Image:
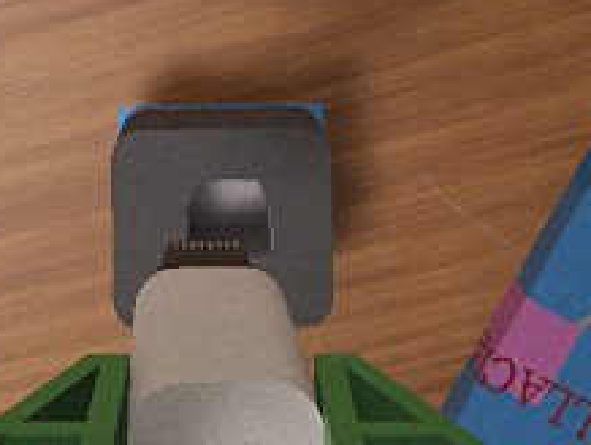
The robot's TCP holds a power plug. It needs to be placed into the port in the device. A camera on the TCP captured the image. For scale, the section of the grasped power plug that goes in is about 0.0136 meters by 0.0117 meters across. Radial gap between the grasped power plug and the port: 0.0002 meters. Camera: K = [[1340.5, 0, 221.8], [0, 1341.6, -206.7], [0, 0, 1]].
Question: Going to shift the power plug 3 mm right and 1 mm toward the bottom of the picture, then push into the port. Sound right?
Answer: No. Swing the power plug's rear end 3 deg left, pivoting on its tip. Then make that move, and push it straight in.
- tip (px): (205, 285)
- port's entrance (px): (228, 218)
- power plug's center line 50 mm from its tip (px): (222, 430)
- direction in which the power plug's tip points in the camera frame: [-0.05, 0.08, 1.00]
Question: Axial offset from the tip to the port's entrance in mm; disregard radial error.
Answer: Can't tell exactly when looking along the axis: roughly 33 to 57 mm. A look from the side would help.
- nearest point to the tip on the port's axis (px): (229, 293)
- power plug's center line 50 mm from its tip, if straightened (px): (198, 442)
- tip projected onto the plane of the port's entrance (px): (208, 211)
